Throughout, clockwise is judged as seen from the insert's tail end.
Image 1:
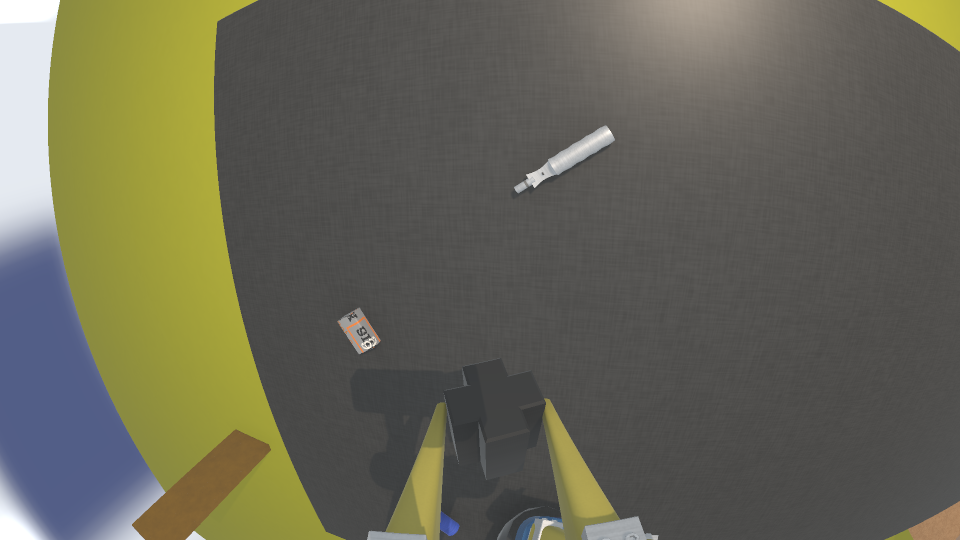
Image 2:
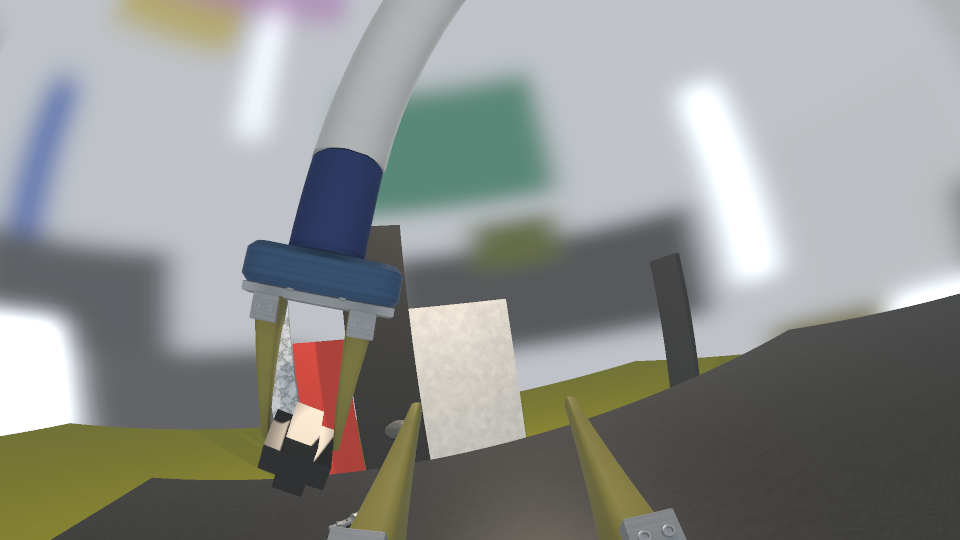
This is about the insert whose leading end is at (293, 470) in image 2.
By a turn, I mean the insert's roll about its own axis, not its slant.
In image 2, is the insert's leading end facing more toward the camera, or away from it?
Toward
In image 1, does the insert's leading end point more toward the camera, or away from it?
Away
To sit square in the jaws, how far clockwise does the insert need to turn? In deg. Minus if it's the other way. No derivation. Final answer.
13
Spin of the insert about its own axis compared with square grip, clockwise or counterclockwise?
Counterclockwise
